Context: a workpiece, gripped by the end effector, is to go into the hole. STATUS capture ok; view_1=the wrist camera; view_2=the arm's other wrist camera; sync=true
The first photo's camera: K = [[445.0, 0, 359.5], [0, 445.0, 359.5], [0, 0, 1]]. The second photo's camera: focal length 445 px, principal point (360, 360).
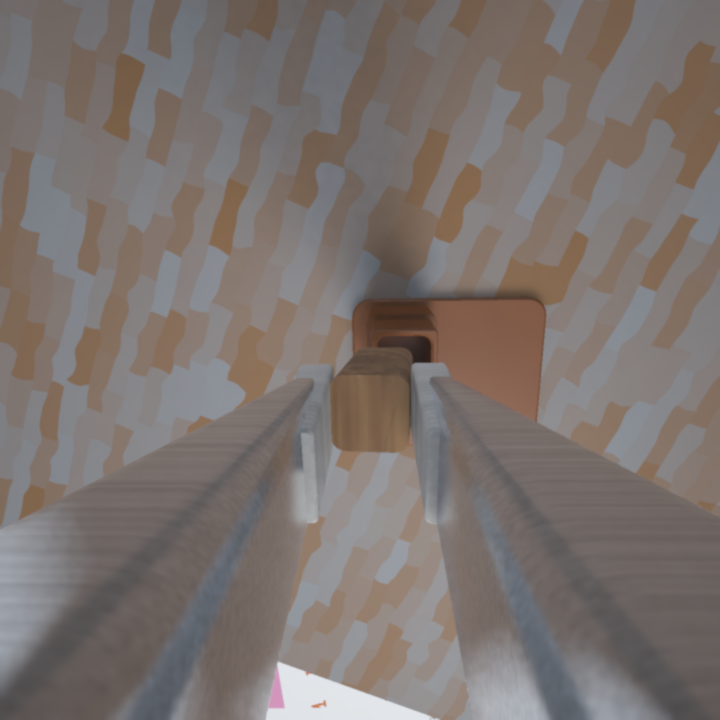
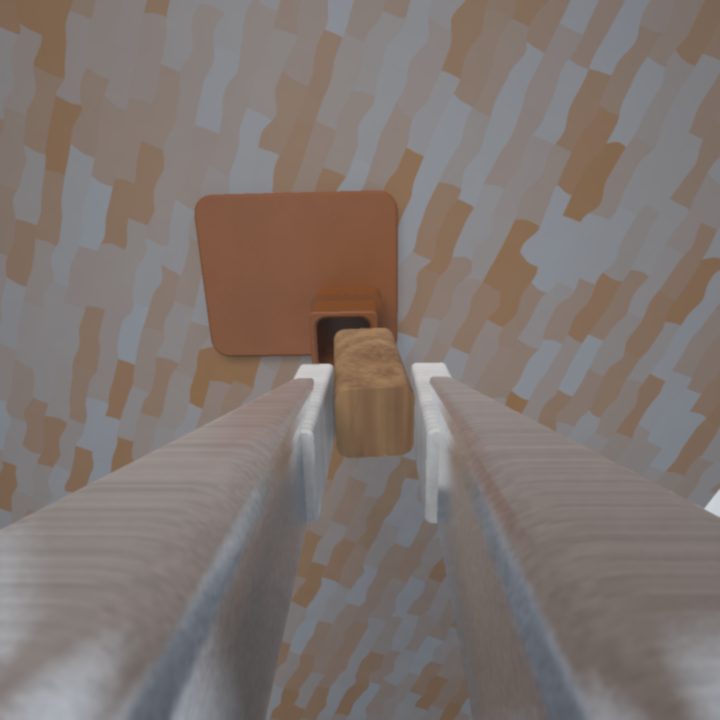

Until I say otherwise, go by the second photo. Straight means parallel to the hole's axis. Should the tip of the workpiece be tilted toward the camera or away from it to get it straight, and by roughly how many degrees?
Away from the camera, 4°
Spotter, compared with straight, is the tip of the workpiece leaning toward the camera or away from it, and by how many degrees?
Toward the camera, 4°
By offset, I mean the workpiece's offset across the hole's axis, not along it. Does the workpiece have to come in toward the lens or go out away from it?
out
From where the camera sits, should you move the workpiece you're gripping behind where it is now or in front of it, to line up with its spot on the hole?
Behind
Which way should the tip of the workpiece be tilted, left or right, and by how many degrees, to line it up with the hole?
Right, 5 degrees
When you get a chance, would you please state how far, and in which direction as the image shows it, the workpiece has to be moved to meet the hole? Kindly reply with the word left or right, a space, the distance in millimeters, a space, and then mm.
left 6.8 mm
